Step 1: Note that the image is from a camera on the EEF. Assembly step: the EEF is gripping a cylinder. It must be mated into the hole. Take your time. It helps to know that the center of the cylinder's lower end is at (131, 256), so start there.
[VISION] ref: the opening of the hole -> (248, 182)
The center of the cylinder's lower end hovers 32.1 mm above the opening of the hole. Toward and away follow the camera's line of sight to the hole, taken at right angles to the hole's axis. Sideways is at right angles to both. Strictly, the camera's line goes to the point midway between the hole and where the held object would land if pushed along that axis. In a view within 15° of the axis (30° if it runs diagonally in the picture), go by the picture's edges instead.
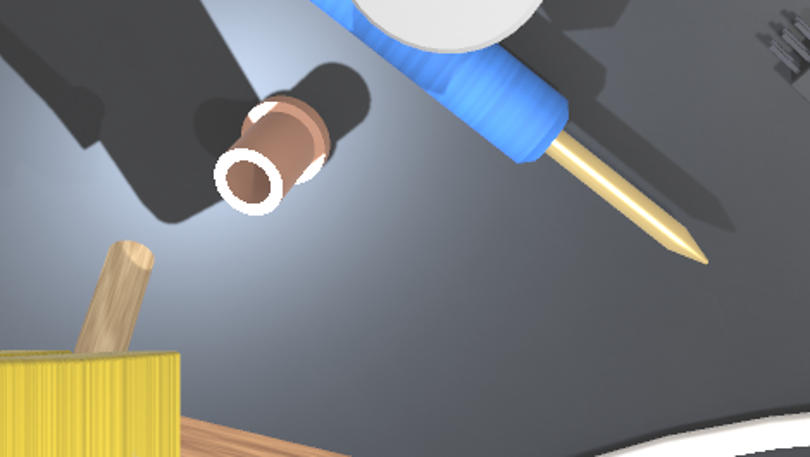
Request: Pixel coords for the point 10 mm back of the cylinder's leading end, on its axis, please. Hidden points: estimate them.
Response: (115, 304)

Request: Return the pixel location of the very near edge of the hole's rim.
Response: (262, 168)

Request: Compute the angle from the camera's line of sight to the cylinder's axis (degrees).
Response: 50

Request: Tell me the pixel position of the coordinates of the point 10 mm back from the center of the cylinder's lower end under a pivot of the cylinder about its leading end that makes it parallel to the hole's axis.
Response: (99, 289)

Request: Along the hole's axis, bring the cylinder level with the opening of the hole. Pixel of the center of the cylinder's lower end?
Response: (216, 168)

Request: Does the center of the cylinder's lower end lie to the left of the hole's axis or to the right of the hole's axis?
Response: left

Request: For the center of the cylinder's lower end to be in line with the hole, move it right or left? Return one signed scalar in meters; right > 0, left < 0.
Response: 0.006

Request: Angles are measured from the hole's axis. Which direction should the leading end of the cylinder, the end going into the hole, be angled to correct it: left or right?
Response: right

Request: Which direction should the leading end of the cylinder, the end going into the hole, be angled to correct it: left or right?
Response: right

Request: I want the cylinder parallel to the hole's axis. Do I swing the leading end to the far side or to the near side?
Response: far side

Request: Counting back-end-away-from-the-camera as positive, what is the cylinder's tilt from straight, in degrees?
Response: 5 degrees
